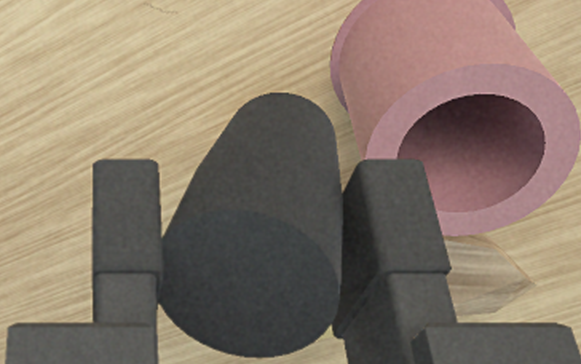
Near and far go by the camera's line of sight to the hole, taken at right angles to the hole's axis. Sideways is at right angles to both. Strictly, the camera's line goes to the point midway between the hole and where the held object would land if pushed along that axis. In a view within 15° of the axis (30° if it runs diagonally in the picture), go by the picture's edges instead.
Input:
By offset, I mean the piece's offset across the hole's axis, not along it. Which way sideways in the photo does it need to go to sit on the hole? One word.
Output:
right

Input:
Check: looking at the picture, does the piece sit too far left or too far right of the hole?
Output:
Too far left

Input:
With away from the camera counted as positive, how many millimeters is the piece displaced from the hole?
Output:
-17.4 mm

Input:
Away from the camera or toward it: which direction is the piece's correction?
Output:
Away from the camera.

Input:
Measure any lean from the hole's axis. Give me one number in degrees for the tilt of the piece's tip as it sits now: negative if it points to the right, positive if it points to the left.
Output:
-9°

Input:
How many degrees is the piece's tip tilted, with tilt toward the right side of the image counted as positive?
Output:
9°

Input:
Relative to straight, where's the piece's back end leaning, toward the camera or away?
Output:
It's leaning toward the camera.
